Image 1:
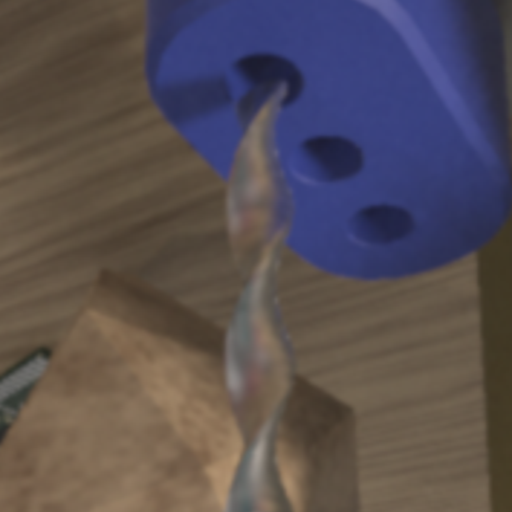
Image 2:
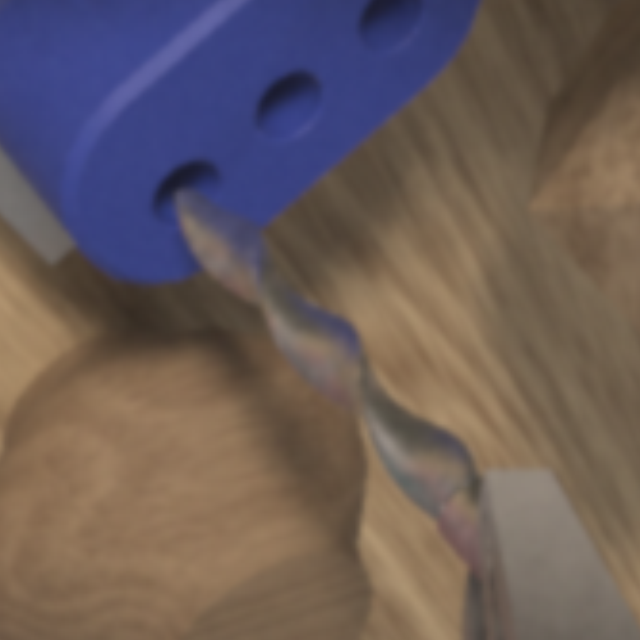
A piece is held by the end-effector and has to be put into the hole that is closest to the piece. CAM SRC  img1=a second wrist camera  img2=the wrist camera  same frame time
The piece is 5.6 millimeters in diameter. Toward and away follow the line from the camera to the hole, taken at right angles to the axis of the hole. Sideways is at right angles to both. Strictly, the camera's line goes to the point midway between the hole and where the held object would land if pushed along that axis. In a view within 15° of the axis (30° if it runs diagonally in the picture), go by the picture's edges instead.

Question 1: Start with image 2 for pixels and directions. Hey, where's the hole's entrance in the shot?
(188, 194)

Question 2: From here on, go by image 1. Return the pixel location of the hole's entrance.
(263, 84)

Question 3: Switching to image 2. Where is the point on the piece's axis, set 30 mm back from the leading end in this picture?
(397, 428)

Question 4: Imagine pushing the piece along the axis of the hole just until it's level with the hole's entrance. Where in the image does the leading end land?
(187, 197)

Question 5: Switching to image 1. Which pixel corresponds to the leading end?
(260, 97)

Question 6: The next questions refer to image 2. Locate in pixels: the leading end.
(195, 206)

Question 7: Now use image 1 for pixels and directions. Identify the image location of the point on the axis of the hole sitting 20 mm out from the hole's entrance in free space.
(263, 294)

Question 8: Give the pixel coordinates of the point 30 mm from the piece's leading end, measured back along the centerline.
(260, 425)

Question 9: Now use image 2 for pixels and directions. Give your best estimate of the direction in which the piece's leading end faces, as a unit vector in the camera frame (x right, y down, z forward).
[-0.48, -0.55, 0.69]

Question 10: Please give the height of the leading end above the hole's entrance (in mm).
1 mm

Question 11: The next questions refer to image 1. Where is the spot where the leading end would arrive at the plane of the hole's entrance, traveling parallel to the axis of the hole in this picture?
(260, 83)

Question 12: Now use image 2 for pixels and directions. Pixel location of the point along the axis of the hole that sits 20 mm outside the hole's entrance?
(314, 332)

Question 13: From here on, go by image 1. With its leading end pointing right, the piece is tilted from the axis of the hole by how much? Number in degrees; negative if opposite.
0
